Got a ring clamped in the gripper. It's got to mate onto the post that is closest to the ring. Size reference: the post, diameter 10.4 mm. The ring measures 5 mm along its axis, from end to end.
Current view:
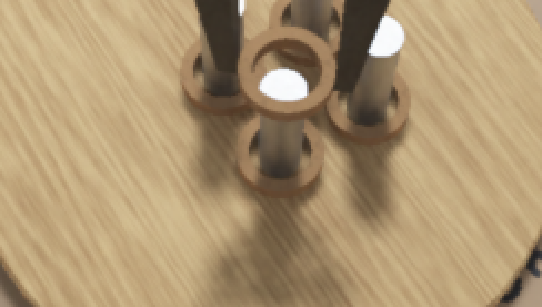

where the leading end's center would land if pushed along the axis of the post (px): (286,79)
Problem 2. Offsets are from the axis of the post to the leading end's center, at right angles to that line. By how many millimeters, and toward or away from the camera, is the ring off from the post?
2.8 mm away from the camera.
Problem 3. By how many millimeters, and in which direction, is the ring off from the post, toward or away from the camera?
2.8 mm away from the camera
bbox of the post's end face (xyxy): [260, 70, 306, 111]
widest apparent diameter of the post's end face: 47 px
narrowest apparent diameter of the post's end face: 42 px
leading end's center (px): (286,78)
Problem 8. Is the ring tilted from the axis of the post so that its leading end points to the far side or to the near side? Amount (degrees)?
0 deg
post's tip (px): (283,90)
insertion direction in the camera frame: [-0.07, 0.44, 0.89]
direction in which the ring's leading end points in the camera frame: [-0.07, 0.45, 0.89]
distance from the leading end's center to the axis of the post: 2.8 mm
